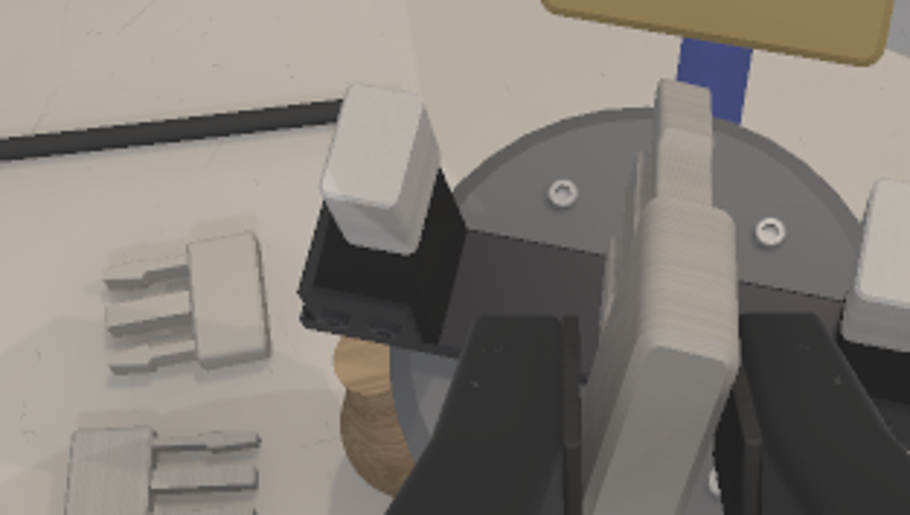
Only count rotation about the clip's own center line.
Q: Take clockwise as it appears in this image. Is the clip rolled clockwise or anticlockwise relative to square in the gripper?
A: clockwise

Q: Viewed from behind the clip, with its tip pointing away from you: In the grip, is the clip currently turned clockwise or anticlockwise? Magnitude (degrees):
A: clockwise, 14 degrees

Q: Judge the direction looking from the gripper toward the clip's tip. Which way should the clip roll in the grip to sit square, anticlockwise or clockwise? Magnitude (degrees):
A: anticlockwise, 14 degrees

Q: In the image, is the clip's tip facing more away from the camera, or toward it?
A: away
